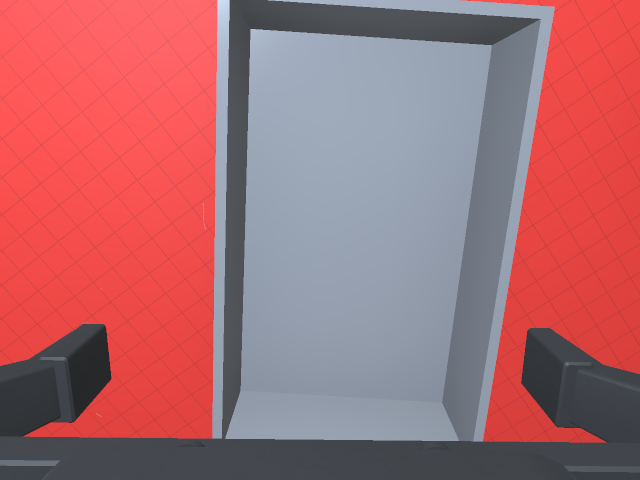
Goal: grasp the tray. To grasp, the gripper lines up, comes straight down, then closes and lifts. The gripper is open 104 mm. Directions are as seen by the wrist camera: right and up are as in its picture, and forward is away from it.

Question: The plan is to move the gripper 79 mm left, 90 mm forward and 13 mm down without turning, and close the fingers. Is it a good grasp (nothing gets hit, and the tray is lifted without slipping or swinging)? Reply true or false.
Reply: true
